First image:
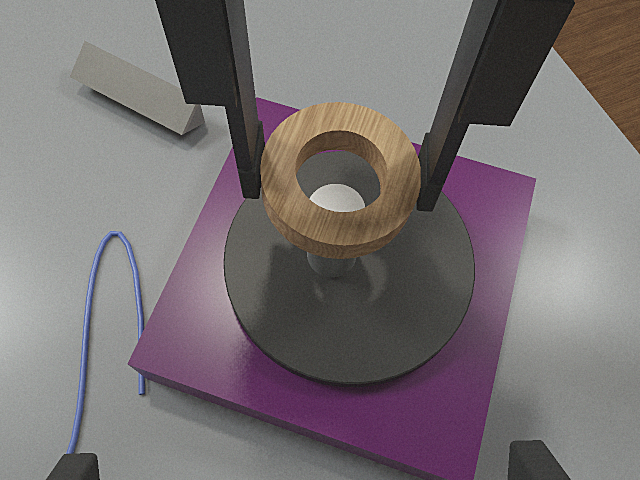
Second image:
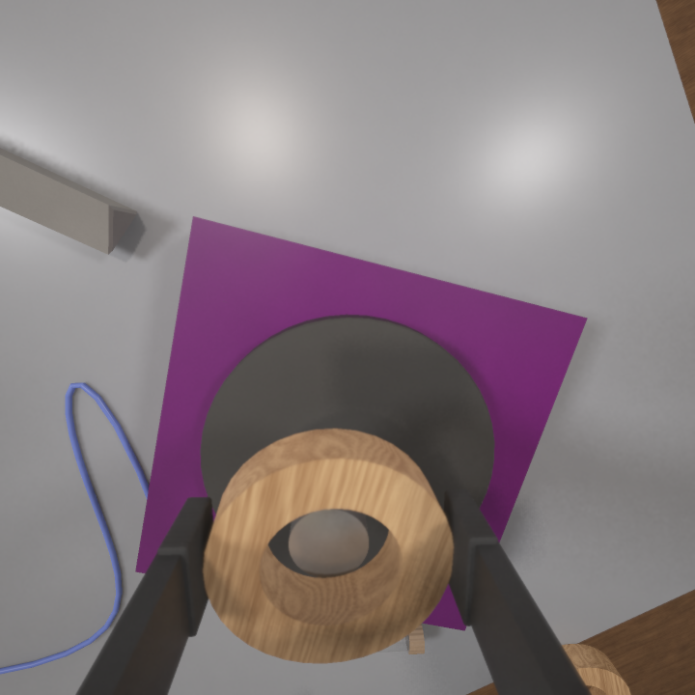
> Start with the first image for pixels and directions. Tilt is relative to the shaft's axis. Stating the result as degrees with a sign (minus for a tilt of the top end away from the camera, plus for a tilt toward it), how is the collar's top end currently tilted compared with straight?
+2.5°

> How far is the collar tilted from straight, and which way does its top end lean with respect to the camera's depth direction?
2.5 degrees, top end toward the camera

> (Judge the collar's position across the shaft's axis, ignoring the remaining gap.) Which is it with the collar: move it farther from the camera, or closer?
Move it closer to the camera, 8.4 mm.

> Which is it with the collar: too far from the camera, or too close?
Too far from the camera, 8.4 mm.

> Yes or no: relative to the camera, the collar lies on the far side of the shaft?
Yes

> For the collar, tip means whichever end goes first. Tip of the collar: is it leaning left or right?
Left.

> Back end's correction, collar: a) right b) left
b
